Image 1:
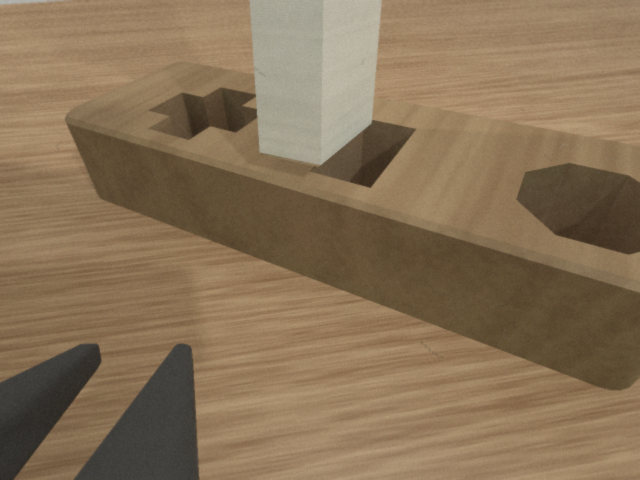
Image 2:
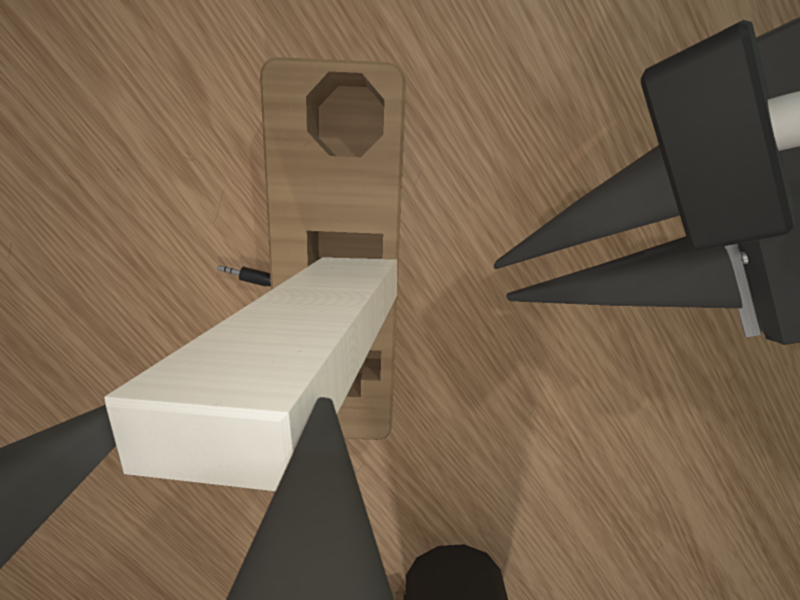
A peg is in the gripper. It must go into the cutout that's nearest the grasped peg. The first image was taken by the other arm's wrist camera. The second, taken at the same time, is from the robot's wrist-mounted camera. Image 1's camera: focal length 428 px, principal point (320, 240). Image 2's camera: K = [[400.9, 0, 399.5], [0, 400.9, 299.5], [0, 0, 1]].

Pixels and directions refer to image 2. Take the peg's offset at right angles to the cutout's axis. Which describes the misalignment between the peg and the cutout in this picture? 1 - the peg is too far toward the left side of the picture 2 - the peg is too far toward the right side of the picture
2

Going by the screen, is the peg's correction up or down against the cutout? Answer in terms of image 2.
The correction is up on the screen.

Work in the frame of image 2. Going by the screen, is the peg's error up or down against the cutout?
The error is down on the screen.

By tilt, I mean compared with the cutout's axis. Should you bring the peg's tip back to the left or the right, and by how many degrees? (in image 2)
The left, 8°

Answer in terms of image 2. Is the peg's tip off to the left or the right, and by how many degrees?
The right, 8°

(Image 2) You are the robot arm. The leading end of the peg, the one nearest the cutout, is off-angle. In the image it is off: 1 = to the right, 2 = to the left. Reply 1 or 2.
1

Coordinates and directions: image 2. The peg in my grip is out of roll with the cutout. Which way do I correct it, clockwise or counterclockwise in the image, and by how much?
Clockwise, by 2°.
